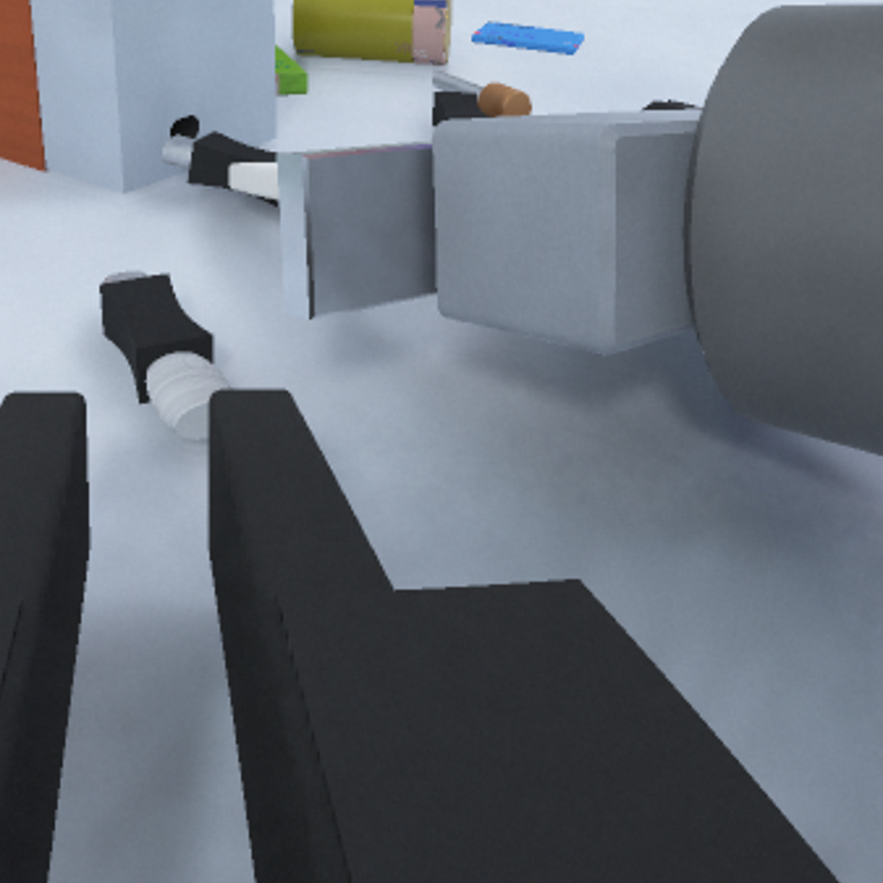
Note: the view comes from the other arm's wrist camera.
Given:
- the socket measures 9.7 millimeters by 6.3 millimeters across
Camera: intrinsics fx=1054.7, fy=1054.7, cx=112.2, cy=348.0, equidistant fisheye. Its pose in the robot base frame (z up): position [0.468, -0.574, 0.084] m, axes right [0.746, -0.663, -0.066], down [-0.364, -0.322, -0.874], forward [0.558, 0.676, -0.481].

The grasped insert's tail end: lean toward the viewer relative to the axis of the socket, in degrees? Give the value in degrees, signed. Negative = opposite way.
-22
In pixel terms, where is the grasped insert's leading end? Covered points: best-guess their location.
[170, 148]
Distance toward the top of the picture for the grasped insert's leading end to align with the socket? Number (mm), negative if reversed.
4.8
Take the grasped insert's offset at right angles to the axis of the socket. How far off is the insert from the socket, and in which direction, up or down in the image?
4.8 mm down
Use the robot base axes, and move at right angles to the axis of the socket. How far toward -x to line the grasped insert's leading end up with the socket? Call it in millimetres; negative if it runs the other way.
-11.0
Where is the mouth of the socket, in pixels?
[184, 130]
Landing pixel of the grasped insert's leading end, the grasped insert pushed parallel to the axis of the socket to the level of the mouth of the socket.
[150, 143]
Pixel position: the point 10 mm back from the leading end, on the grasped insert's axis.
[211, 159]
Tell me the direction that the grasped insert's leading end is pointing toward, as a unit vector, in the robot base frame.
[-0.34, 0.93, 0.15]
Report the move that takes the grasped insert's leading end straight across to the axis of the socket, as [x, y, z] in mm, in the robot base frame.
[11.0, 0.0, 0.3]
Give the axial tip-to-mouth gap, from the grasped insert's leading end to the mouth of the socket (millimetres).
6.4 mm
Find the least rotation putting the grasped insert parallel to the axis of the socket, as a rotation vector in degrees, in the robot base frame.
[-9, 0, -20]
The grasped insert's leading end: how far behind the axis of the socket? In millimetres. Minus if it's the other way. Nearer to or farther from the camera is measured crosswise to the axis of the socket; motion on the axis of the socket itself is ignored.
-9.8
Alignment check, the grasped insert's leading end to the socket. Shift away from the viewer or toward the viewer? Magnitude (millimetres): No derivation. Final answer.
away, 9.8 mm
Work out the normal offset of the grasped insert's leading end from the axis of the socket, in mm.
11.0 mm
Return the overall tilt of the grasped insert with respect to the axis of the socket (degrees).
22 deg
